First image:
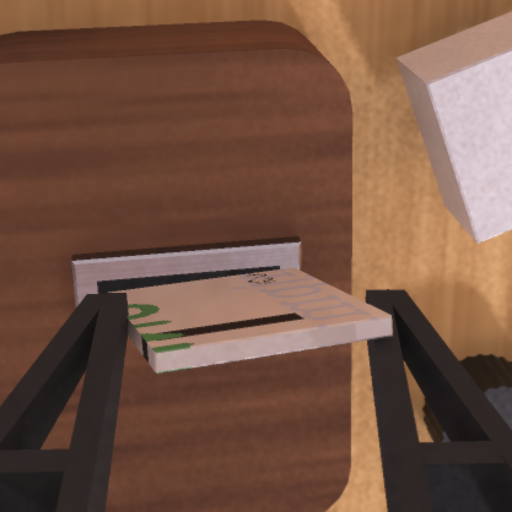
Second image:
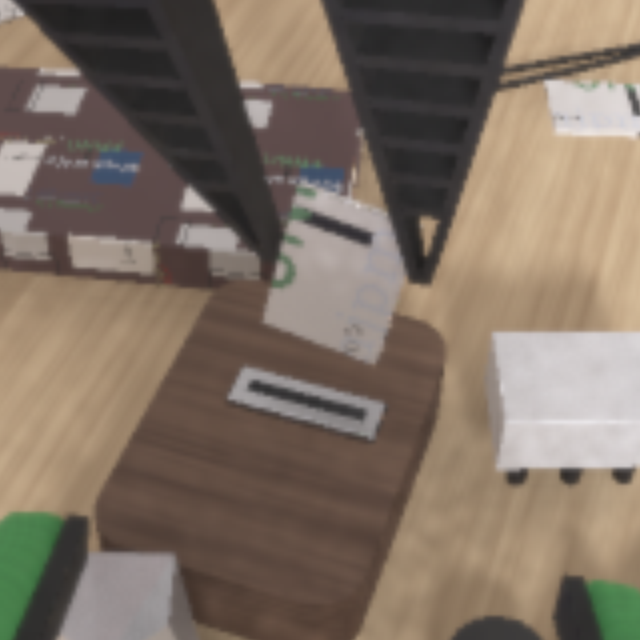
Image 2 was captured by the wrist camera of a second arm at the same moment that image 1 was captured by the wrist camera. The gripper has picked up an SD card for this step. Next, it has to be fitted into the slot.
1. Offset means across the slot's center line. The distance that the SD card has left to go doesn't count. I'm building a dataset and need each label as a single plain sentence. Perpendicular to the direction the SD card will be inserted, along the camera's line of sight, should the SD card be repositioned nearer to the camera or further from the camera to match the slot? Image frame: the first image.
It should be repositioned further from the camera.

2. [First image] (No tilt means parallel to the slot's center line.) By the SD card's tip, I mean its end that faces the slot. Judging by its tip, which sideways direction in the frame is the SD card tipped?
Left

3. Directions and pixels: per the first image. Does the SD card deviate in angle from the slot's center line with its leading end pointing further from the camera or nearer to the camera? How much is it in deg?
13.1 deg further
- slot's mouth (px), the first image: (190, 283)
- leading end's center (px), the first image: (203, 287)
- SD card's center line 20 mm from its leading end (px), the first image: (245, 319)
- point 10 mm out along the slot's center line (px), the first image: (196, 316)
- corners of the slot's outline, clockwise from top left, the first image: (96, 281), (280, 265), (280, 286), (98, 302)
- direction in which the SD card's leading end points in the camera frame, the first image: [-0.31, -0.07, 0.95]
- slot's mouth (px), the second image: (306, 400)
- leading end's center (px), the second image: (319, 341)
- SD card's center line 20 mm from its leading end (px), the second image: (344, 258)
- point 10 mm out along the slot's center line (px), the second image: (307, 367)
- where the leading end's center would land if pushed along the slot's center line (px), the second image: (318, 382)
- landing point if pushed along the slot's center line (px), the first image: (194, 249)
